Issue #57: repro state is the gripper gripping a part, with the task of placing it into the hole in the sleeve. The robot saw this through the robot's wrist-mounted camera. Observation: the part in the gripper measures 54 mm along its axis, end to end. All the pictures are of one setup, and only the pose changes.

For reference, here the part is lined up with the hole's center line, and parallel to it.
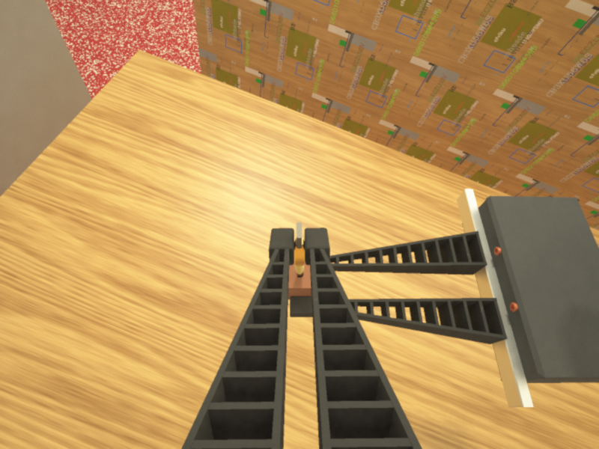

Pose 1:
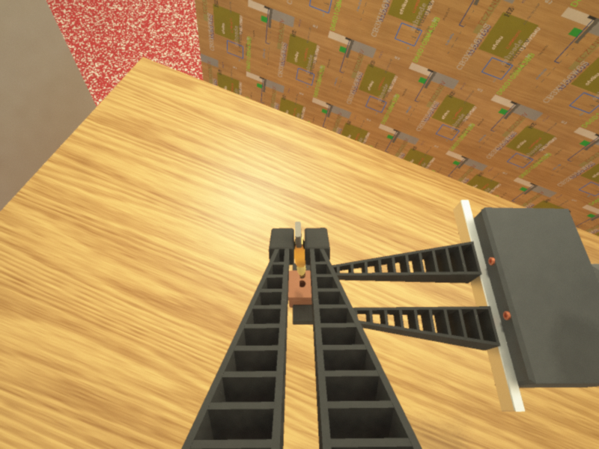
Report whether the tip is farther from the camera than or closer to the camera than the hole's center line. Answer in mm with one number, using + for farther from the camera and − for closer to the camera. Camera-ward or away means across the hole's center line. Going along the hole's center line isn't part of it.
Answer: +1.0
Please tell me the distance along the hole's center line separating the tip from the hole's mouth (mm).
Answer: 11.5 mm

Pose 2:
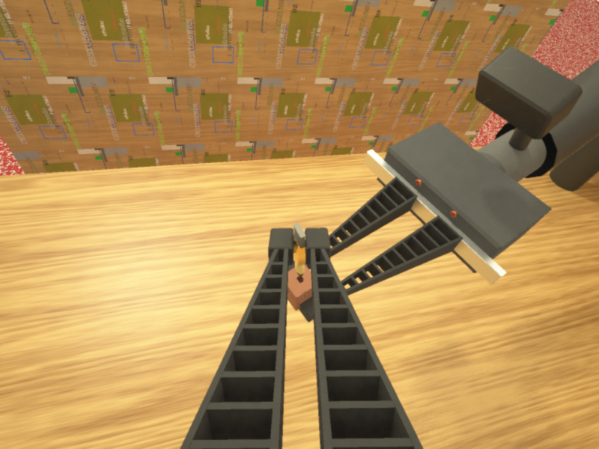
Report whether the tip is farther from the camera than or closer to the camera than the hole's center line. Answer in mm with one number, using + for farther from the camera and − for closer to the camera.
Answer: -1.5
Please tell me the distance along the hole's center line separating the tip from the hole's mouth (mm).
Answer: 11.0 mm

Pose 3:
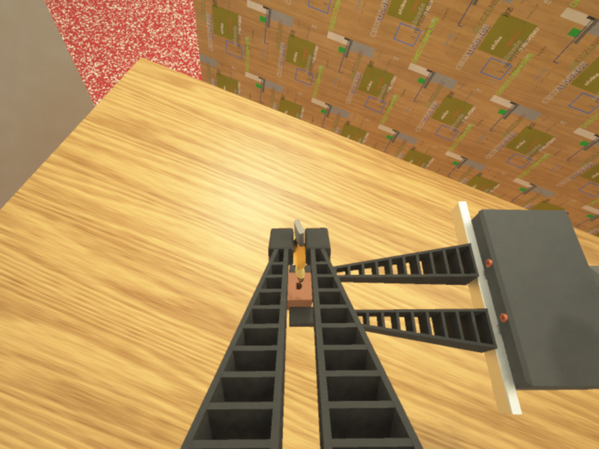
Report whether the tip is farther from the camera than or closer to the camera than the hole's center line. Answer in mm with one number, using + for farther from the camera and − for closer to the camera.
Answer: -0.1
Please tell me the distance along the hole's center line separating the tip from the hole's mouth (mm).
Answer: 11.8 mm

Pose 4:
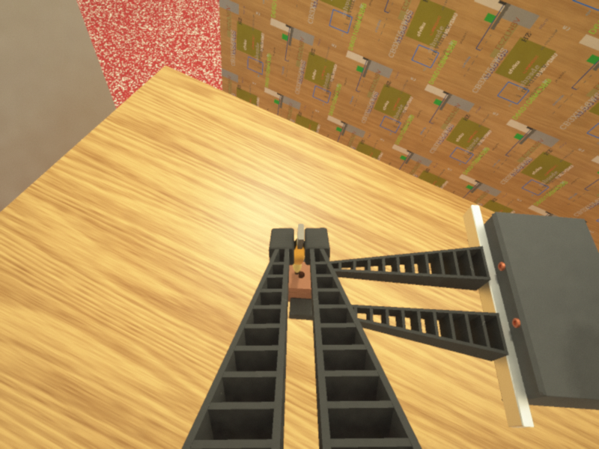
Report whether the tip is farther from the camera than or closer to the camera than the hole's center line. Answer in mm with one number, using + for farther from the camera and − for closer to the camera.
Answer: +1.3
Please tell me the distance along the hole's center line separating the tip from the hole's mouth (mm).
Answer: 2.0 mm

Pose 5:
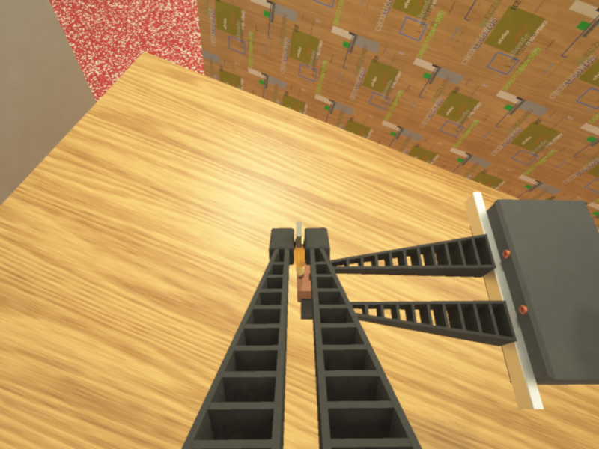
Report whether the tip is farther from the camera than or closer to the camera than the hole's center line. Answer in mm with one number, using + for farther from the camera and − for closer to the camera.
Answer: -0.6
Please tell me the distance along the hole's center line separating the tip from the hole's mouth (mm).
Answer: 2.8 mm

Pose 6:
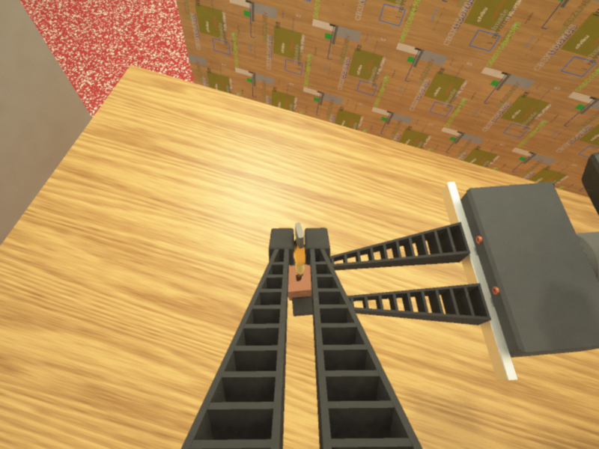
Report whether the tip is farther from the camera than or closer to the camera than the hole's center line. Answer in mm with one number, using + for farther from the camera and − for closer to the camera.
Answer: -4.6
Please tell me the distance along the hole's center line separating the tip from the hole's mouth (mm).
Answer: 21.0 mm

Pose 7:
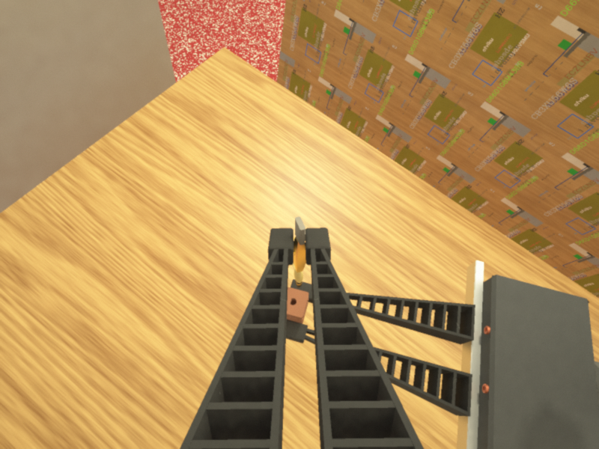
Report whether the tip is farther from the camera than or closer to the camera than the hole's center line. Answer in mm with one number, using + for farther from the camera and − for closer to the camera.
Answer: +1.2
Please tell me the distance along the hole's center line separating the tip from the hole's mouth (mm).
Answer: 28.8 mm
